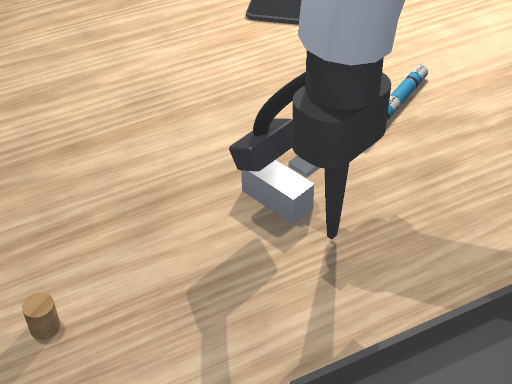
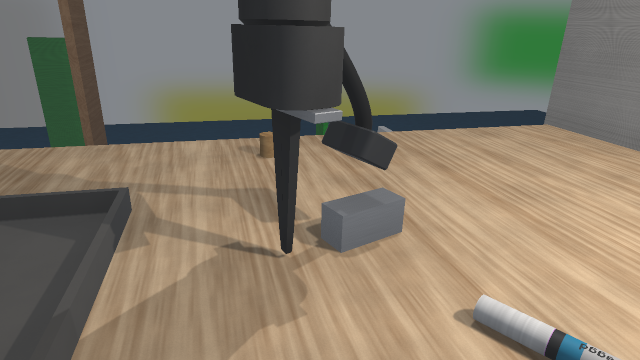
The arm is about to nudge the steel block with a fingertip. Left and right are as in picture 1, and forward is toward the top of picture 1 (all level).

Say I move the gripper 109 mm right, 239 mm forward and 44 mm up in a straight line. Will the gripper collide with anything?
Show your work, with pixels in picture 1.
Path of the gripper's tip: [332, 236] to [419, 46]
Height above the table: 4 mm to 48 mm
Nothing is in the way.
Answer: No
